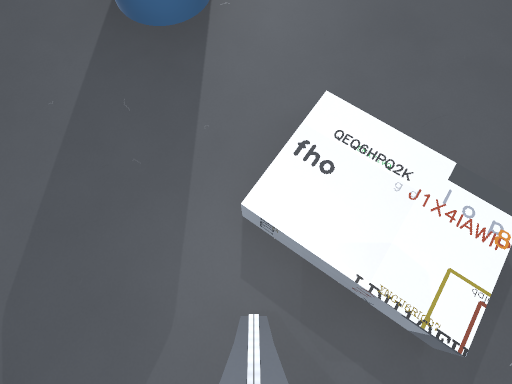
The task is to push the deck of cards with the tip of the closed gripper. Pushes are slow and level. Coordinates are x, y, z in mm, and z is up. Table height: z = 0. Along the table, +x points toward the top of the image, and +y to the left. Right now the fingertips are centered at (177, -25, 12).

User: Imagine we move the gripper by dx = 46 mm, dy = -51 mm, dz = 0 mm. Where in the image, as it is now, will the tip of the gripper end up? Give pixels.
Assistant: (393, 196)

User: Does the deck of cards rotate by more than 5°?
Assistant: No.
